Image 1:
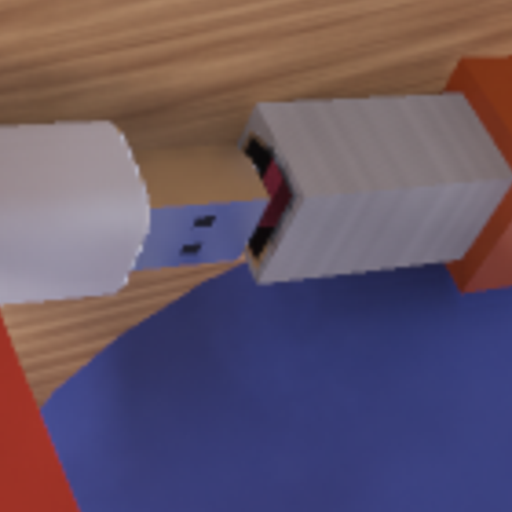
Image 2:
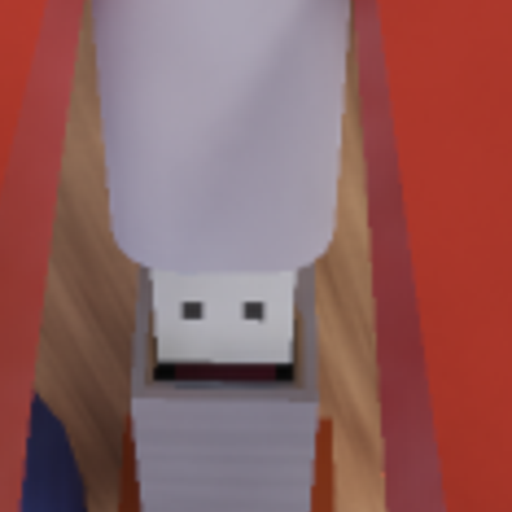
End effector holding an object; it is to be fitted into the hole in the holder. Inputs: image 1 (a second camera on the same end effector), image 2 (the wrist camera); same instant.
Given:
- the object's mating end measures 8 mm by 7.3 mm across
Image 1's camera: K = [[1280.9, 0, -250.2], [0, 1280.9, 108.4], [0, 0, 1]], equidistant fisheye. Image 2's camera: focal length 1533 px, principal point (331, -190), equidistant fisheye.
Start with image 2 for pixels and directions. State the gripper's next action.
It's lined up and straight, so slide it straight in.
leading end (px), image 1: (241, 197)
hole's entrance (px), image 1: (257, 194)
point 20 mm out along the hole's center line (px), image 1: (44, 210)
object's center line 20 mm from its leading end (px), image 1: (24, 213)
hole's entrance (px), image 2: (225, 329)
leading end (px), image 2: (225, 316)
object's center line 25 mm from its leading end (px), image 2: (222, 29)
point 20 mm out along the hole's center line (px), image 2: (225, 118)
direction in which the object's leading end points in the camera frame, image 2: [-0.04, 0.81, 0.59]
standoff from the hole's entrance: 1.7 mm
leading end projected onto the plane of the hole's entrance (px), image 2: (225, 331)
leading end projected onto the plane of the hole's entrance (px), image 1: (258, 195)
